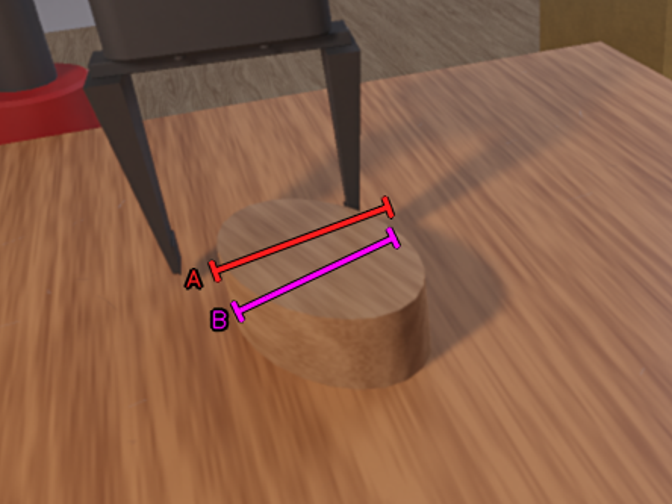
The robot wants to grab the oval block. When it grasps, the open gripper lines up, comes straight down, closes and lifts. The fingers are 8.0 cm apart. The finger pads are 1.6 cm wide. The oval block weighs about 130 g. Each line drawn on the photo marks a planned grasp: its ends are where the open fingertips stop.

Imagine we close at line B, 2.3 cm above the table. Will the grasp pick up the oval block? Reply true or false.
true
